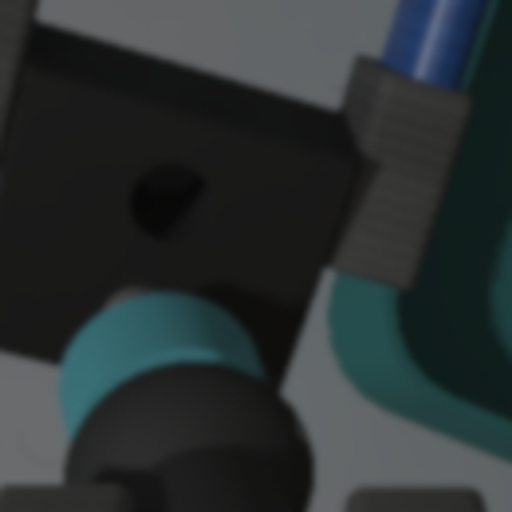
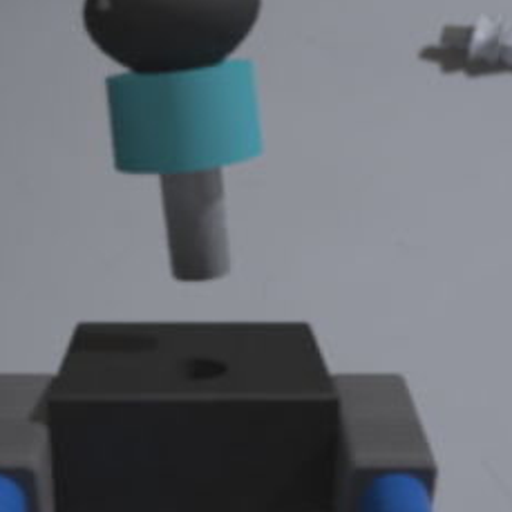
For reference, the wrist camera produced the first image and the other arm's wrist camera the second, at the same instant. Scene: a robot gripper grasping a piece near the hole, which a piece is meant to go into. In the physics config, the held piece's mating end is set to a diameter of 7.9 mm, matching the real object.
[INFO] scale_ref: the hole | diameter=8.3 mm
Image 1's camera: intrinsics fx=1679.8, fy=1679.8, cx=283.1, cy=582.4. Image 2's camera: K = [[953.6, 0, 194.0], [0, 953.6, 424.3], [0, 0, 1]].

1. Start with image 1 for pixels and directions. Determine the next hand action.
Tilt the piece's tail end 7° left, pivoting on its leading end. Move the piece 4 mm right and 8 mm toward the camera. Then slide it straight in.
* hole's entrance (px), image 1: (171, 203)
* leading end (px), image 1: (139, 322)
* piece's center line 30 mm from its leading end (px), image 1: (186, 469)
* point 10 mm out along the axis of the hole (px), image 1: (174, 240)
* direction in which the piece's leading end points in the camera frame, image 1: [-0.20, -0.54, 0.82]
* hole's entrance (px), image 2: (194, 368)
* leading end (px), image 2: (201, 273)
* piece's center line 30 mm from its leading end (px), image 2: (173, 27)
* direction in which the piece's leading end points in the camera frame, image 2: [0.11, 0.90, 0.41]
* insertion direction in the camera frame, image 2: [0.00, 0.92, 0.39]
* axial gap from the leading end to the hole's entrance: 10 mm
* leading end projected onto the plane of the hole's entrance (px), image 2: (201, 346)
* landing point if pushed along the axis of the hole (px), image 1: (138, 281)
